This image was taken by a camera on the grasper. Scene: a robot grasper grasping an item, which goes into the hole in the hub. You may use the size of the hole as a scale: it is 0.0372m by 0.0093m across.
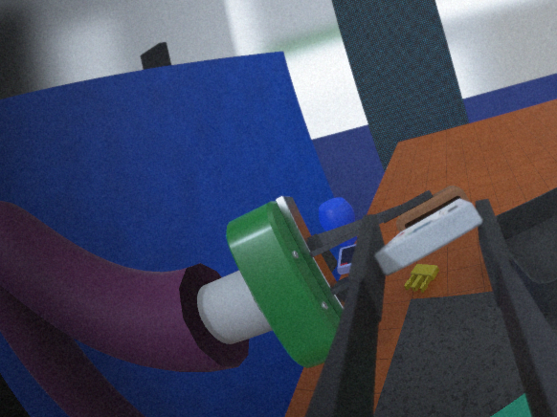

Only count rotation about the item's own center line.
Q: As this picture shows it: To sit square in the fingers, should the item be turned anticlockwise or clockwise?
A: clockwise

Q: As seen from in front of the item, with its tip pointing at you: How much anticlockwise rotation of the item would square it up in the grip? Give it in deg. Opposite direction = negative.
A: 22.5

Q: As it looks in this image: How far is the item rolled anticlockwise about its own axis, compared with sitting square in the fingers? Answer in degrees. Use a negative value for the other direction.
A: 22.5

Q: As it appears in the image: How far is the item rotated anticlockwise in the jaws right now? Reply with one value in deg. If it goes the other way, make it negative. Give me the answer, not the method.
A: 22.5
